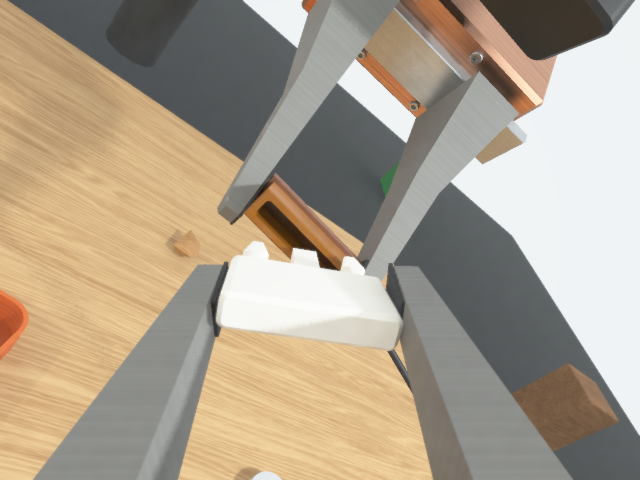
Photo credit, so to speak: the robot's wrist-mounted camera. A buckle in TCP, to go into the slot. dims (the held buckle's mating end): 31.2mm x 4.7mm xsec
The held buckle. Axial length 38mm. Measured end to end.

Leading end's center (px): (302, 257)
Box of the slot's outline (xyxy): [253, 198, 351, 296]
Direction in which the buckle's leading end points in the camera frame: [-0.08, -0.29, 0.95]

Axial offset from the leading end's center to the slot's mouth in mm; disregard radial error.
Hard to tell when looking along the axis: about 0 to 5 mm. A look from the side would help.
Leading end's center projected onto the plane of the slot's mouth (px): (303, 256)

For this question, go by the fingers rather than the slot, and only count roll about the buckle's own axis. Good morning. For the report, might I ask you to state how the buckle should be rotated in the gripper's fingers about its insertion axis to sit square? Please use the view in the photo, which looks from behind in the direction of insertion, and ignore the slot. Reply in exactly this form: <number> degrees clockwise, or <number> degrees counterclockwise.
10 degrees counterclockwise

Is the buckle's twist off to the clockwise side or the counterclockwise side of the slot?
counterclockwise

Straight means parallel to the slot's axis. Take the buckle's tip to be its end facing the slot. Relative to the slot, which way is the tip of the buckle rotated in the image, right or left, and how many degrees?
Left, 3 degrees

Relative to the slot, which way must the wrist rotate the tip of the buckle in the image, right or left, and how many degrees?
Right, 3 degrees

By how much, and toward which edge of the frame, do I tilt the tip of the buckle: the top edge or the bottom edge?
4° toward the bottom edge

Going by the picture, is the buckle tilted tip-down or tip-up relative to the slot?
tip-up

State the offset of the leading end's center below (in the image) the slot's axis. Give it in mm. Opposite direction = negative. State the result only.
2.1
